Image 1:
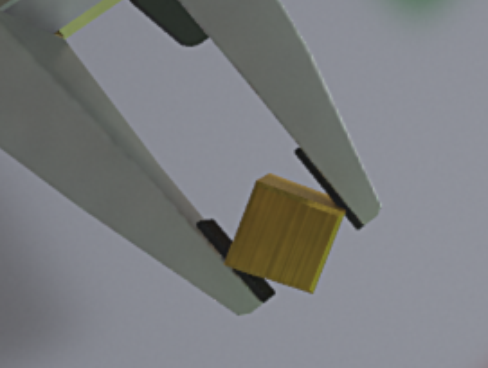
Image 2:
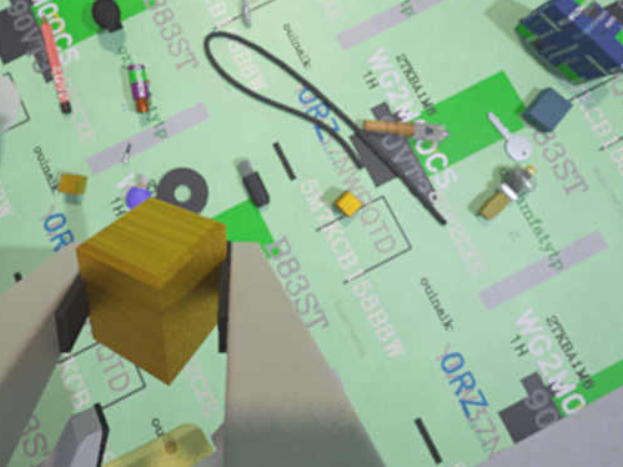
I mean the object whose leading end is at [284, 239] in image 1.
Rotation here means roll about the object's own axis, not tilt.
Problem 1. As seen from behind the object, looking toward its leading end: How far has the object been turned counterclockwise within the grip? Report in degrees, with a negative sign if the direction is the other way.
-31
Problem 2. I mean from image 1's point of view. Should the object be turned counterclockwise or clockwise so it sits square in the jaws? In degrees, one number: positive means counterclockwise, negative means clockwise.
-31
